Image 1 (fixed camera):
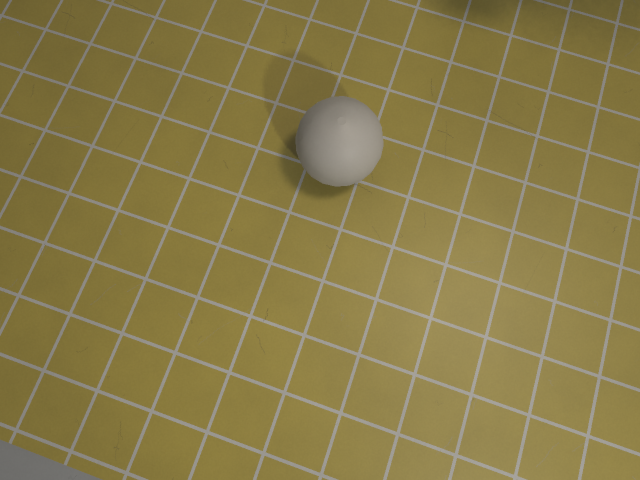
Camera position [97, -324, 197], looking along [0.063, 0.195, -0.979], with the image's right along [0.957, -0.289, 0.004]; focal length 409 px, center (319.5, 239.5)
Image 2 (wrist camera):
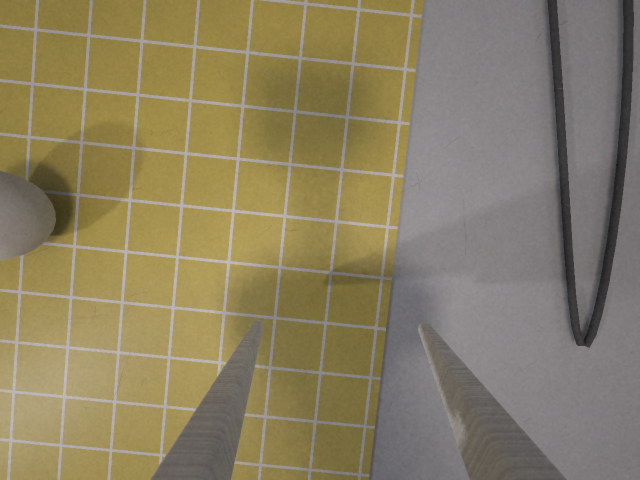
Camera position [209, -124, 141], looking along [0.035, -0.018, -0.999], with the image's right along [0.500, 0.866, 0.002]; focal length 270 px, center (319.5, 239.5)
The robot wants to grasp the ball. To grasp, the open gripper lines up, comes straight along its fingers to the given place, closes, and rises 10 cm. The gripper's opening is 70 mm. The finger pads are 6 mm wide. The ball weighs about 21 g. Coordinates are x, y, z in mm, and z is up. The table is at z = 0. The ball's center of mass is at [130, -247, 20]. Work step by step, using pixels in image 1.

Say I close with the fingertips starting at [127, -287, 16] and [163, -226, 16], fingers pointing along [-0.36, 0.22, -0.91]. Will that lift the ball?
Open fingertips: [358, 225] and [390, 90]
Their height above the table: 16 mm
Way in: clear.
The fingers overlap it by 10 mm from their tips.
They meet a corner or a slope.
That's too steep for friction to hold.
Answer: No
